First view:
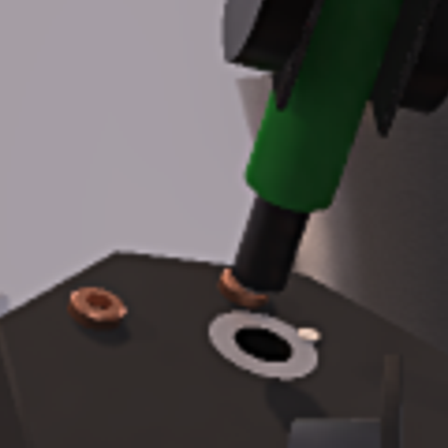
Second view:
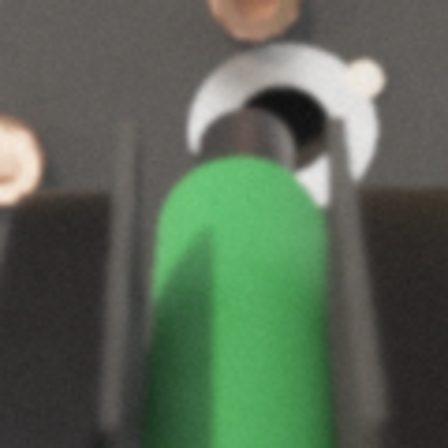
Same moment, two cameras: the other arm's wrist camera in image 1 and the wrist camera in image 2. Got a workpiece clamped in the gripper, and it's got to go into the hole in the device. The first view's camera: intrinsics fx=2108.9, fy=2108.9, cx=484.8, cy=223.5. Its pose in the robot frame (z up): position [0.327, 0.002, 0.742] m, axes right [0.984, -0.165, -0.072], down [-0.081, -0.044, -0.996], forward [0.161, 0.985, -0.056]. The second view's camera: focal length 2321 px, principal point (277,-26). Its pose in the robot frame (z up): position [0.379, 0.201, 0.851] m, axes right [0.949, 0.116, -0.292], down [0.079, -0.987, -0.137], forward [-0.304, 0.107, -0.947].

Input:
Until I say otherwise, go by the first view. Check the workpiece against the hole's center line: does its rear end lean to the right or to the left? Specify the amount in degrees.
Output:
left, 1°
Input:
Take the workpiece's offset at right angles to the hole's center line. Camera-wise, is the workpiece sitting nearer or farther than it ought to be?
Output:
farther
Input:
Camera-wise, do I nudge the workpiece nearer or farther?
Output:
nearer
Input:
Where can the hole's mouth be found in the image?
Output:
(263,344)
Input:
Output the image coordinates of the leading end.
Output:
(256,284)
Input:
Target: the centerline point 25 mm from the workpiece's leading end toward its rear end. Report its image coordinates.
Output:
(333,56)
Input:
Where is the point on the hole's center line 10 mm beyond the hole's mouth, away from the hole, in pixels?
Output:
(295,259)
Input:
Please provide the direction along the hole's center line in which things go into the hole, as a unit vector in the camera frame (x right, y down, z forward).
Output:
[-0.35, 0.83, 0.43]
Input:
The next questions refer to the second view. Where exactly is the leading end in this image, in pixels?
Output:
(244,146)
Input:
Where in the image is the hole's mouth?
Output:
(282,130)
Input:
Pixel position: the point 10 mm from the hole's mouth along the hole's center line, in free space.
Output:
(288,205)
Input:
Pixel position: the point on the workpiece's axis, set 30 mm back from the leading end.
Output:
(239,427)
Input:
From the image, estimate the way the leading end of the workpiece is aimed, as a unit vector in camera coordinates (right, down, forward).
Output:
[-0.01, -0.35, 0.94]
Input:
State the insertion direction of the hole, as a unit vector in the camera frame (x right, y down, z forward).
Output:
[-0.03, -0.35, 0.94]
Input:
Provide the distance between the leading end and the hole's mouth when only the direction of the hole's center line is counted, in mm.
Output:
6 mm
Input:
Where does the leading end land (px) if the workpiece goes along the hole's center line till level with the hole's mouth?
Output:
(242,107)
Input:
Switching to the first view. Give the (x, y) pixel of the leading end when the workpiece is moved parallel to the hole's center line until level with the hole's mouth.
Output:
(239,331)
